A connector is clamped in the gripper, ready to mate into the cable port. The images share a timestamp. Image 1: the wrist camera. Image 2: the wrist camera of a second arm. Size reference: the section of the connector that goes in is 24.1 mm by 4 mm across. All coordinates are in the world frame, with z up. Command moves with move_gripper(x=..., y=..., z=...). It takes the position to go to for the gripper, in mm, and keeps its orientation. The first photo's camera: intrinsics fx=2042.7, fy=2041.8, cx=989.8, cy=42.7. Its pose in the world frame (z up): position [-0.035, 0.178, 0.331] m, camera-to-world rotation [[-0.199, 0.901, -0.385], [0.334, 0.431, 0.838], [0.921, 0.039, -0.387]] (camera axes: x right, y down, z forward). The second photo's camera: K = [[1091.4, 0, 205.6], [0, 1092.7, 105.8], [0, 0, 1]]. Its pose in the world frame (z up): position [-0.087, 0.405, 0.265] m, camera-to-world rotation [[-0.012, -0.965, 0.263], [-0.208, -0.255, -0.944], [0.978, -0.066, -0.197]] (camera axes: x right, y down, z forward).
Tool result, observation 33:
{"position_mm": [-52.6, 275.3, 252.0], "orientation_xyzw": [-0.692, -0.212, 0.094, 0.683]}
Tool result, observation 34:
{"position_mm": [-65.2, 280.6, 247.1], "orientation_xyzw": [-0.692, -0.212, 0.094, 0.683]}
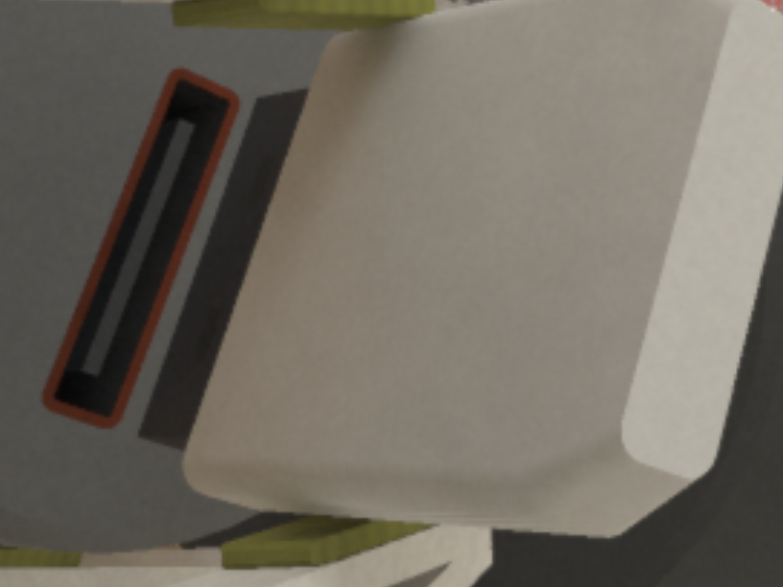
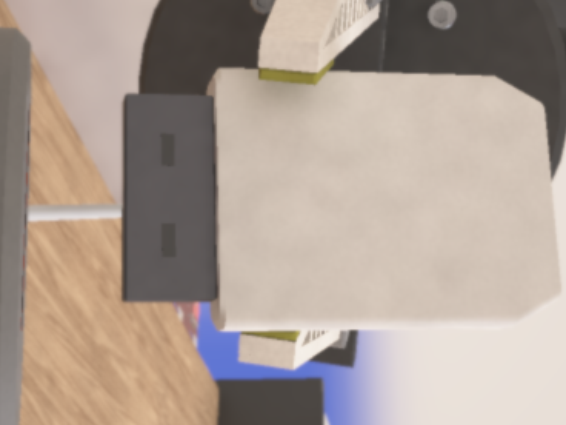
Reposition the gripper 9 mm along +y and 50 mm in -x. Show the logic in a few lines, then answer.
Now at [-65.2, 280.6, 247.1]
Move by [-50.0, 9.0, 0.0]
x: -65.2 - 50.0 = -115.2
y: 280.6 + 9.0 = 289.6
z: 247.1 + 0.0 = 247.1
=> move_gripper(x=-115.2, y=289.6, z=247.1)
